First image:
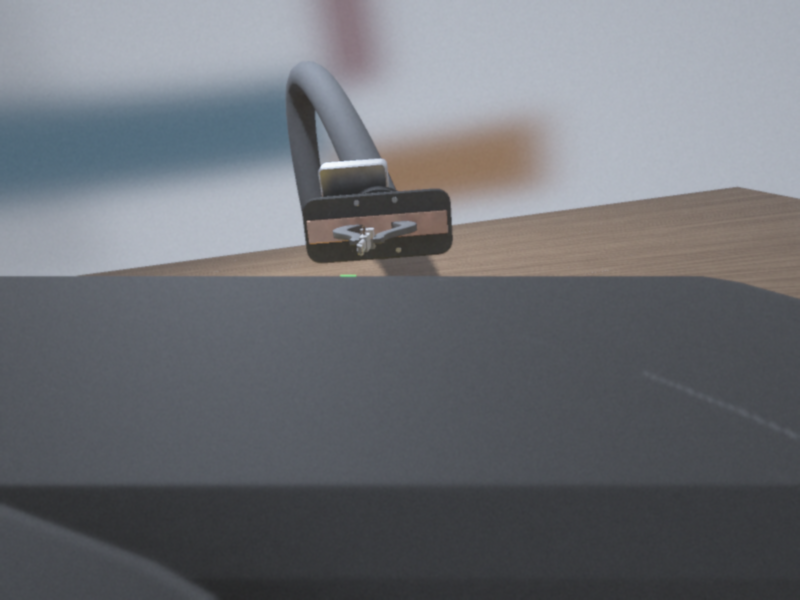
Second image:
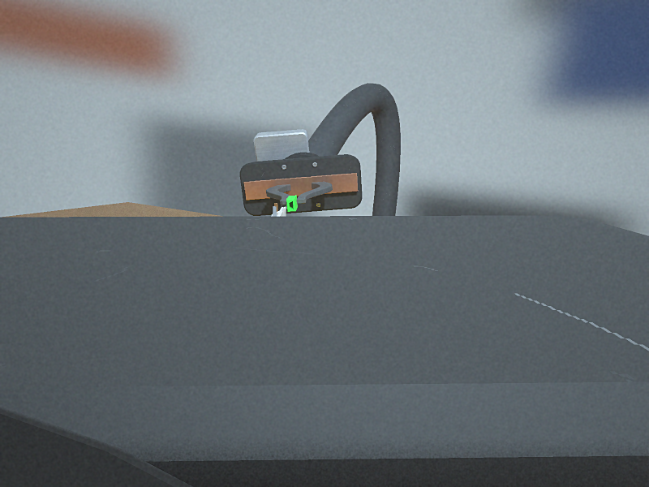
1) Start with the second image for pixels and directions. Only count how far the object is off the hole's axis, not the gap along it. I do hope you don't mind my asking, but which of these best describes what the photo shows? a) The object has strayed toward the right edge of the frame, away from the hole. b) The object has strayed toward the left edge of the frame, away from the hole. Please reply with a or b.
a
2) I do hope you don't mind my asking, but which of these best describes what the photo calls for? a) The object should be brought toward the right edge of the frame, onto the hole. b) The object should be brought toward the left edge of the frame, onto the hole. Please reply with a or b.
b
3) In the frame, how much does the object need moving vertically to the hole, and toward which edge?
6.8 mm, toward the bottom edge
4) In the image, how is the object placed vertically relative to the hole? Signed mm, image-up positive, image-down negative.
+6.8 mm
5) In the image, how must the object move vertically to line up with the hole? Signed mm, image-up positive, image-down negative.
-6.8 mm
